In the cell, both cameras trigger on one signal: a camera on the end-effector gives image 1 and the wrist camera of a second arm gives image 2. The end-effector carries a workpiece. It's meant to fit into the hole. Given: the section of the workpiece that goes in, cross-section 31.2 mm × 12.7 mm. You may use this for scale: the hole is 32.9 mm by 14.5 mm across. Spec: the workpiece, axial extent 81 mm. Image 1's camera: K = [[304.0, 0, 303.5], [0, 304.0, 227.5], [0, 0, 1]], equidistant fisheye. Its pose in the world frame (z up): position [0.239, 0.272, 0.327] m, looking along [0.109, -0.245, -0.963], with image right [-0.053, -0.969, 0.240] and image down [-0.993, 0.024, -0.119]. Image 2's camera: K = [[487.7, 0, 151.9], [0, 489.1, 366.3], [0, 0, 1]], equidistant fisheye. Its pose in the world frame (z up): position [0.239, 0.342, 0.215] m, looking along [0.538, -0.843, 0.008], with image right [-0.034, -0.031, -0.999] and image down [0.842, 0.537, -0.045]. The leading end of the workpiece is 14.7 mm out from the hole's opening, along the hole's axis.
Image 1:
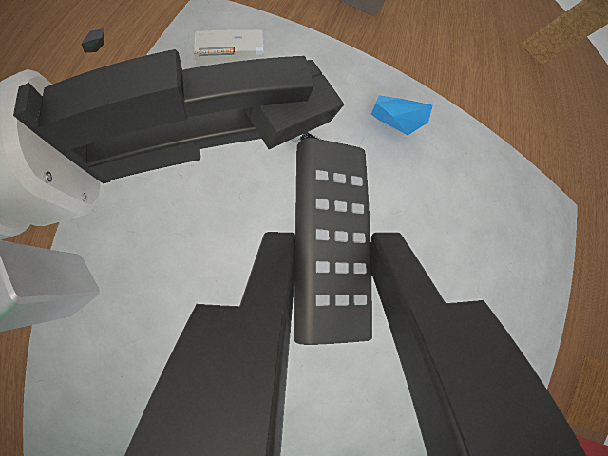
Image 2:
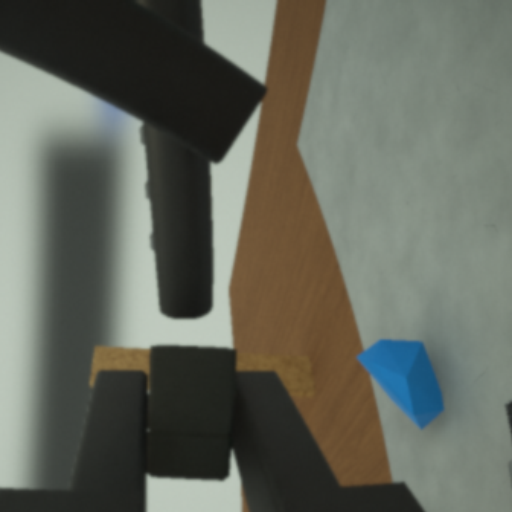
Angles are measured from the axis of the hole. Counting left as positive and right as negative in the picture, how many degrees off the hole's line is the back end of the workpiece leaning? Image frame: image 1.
27°
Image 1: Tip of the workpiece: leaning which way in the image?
Right
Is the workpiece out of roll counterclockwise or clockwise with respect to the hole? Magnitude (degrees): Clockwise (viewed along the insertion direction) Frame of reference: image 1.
Clockwise, 3°
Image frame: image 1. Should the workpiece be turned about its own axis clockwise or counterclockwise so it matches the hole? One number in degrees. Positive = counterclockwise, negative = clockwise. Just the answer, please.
3
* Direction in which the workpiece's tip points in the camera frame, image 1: [0.01, -0.97, 0.24]
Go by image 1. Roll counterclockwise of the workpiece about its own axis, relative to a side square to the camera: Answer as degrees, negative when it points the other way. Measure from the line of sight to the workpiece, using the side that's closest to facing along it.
-25
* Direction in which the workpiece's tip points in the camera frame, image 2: [0.08, 0.79, 0.61]
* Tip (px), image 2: (188,287)
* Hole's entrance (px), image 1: (306,126)
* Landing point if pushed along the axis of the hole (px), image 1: (314,121)
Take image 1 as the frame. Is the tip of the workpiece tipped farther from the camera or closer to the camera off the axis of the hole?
Farther
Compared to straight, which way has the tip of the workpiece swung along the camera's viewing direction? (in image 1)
Away from the camera
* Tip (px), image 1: (331,148)
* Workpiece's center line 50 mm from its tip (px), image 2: (176,86)
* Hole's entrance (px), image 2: (193,346)
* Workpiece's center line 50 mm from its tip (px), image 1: (334,262)
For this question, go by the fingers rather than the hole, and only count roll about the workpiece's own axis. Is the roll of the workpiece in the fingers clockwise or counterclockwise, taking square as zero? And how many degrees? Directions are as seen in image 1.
Clockwise, 20°
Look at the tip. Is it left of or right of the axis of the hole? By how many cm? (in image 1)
Right, 0.4 cm
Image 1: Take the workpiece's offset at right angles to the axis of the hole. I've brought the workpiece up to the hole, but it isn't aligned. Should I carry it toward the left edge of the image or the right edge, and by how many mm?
The left edge, 4 mm
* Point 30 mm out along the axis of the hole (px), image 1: (342,182)
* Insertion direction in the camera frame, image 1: [-0.52, -0.85, -0.02]
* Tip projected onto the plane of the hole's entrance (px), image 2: (186,346)
